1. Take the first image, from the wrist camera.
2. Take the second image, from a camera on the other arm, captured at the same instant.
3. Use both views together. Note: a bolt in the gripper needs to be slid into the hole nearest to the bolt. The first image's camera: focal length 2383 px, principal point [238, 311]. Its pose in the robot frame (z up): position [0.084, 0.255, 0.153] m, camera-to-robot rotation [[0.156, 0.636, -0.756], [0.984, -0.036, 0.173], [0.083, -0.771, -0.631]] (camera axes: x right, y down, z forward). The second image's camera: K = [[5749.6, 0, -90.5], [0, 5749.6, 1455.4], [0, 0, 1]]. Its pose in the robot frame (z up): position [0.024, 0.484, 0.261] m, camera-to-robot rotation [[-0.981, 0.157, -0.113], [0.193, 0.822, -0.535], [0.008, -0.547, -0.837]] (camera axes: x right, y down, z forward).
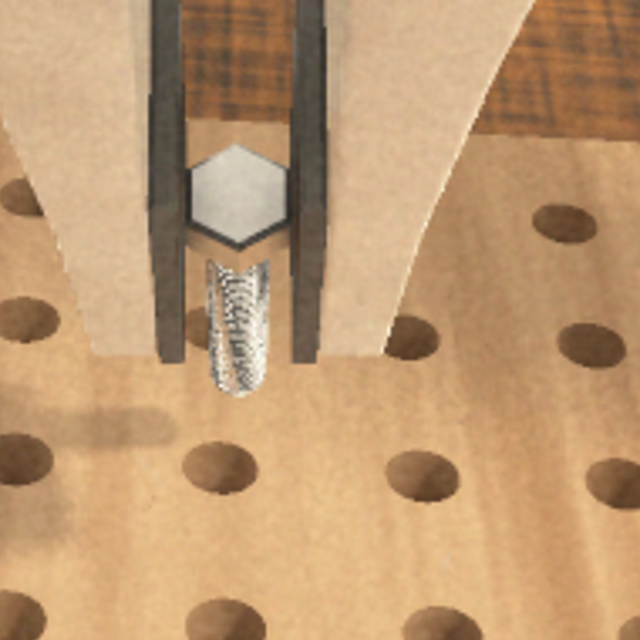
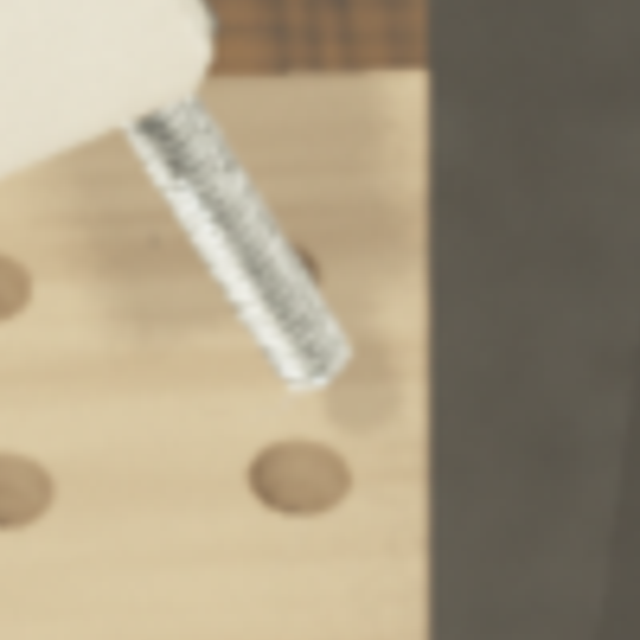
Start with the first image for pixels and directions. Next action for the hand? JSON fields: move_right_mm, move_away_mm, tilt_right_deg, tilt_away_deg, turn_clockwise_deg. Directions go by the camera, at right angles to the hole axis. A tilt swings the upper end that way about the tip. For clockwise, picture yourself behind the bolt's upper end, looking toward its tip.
{"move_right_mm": -0.5, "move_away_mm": -0.2, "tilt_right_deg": 2, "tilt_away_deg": 28, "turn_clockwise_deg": 0}
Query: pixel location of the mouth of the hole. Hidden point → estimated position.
[220, 467]
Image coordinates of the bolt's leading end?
[238, 371]
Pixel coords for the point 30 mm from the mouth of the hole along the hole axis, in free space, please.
[257, 126]
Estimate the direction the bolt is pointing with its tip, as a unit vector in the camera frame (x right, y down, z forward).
[0.00, 0.39, 0.92]
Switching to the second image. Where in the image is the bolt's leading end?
[315, 363]
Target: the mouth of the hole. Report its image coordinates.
[299, 477]
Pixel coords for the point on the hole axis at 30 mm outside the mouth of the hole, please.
[339, 49]
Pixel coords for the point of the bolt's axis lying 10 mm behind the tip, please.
[233, 230]
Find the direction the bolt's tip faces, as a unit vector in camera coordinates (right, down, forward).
[0.46, 0.53, 0.71]
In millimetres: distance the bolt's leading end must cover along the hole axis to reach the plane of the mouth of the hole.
9.1 mm
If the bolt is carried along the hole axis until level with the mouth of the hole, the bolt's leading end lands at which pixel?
[303, 484]
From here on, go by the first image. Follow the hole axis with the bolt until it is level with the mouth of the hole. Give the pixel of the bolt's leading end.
[227, 466]
